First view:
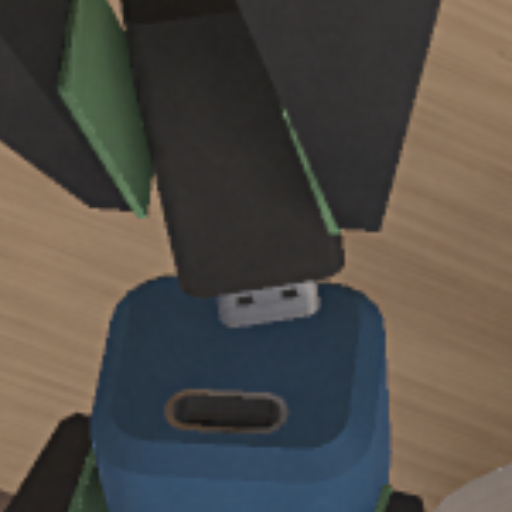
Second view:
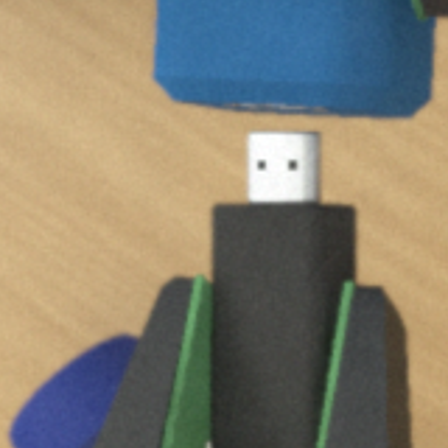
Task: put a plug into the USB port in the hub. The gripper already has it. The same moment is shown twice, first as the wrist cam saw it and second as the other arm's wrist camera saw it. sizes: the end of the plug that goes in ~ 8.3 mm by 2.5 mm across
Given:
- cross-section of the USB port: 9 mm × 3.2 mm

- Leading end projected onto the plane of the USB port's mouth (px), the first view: [272, 327]
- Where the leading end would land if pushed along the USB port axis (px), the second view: [286, 112]
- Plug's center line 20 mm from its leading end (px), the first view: [239, 140]

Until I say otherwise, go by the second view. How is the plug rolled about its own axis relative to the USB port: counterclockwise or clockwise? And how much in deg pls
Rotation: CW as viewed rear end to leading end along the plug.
13.9 deg counterclockwise
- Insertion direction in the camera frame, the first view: [-0.05, 0.57, 0.82]
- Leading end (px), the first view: [270, 312]

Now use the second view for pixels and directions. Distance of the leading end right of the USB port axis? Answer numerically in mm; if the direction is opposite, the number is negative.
1

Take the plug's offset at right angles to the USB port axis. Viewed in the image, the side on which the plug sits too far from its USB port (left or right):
Right
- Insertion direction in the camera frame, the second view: [0.06, -1.00, 0.00]
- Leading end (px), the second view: [285, 132]
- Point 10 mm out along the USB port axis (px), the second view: [269, 213]
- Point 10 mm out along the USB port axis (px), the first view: [214, 334]

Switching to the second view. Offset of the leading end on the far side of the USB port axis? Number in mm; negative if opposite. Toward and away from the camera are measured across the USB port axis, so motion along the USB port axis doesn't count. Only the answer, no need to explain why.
9

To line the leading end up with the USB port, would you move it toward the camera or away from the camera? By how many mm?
9 mm toward

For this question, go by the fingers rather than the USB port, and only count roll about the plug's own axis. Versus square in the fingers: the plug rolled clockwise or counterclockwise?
Counterclockwise

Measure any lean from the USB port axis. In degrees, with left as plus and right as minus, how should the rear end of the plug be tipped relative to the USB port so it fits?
+2.6°

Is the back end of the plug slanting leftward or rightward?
It slants rightward.
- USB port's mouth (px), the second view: [275, 106]
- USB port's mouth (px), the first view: [226, 411]
